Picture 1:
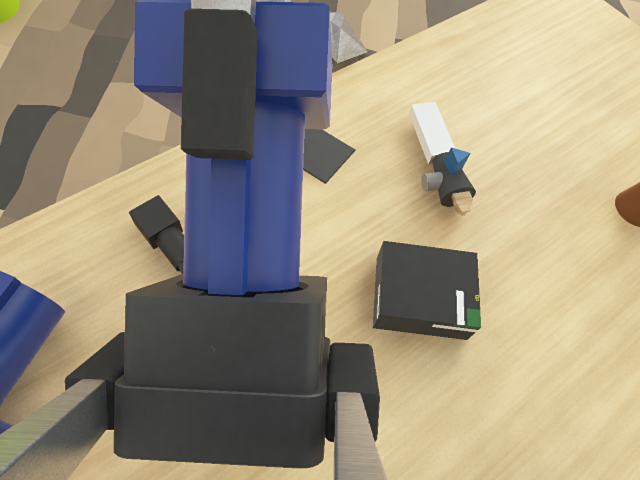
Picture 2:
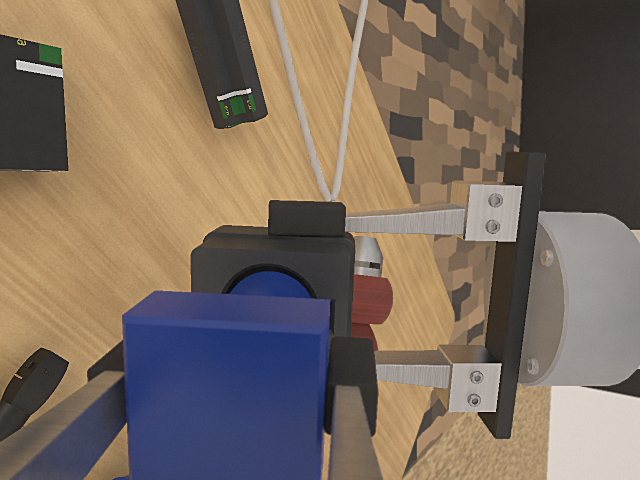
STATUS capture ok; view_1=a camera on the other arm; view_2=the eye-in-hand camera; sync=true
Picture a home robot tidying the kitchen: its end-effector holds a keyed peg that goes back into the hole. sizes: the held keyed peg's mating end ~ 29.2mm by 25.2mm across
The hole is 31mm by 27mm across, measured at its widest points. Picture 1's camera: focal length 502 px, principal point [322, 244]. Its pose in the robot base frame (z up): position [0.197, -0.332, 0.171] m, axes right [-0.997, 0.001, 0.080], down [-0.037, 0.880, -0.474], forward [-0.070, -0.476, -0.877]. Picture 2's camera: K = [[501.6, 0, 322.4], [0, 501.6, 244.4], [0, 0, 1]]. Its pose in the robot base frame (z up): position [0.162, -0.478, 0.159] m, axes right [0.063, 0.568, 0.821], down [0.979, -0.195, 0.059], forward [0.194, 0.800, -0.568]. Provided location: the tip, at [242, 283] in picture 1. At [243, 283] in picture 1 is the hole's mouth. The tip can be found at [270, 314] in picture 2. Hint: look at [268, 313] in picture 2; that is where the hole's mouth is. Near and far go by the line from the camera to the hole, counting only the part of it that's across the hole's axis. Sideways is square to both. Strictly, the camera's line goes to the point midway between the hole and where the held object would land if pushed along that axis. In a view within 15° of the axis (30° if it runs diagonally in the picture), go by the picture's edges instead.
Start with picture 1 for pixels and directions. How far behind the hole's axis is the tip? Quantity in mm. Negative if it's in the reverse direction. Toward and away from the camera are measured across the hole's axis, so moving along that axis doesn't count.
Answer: -0.4
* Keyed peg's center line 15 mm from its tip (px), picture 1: [244, 215]
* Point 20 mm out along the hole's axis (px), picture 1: [246, 193]
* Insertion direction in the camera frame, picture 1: [-0.04, 1.00, 0.05]
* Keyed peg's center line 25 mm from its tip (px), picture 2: [253, 351]
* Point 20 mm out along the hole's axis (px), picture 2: [255, 340]
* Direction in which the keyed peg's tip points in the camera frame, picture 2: [0.05, -0.20, 0.98]
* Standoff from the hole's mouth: 0.2 mm
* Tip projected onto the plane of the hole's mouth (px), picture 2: [270, 314]
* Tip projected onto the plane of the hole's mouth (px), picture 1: [242, 284]
